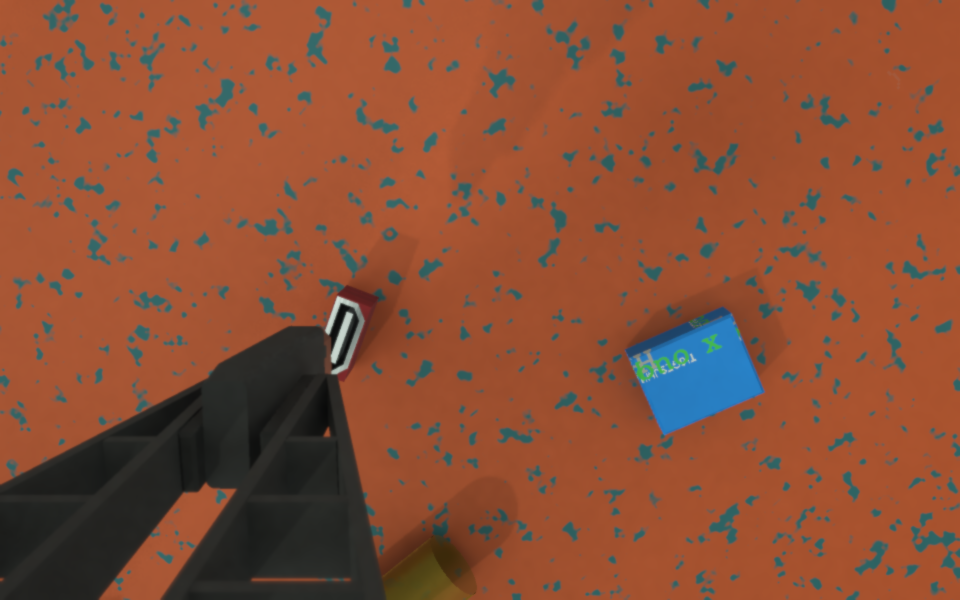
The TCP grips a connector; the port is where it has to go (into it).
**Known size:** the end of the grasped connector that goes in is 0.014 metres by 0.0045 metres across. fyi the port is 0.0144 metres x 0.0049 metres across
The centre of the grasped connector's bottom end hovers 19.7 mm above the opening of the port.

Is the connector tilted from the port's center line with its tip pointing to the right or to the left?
right

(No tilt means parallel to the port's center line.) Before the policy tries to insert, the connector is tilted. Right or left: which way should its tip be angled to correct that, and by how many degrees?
Left, 3 degrees

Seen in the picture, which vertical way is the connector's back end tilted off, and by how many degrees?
Up, 3°

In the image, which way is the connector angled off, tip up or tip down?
Tip down

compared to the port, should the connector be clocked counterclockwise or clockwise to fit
clockwise

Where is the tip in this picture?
(319, 363)

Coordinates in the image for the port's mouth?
(340, 338)

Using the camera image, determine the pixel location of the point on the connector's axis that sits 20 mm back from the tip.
(286, 389)

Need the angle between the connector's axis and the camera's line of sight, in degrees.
19

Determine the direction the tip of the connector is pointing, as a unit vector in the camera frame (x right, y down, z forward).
[0.08, -0.14, 0.99]

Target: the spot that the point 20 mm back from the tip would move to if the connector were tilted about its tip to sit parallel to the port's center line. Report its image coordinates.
(293, 395)

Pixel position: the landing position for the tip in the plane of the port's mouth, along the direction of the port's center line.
(339, 338)
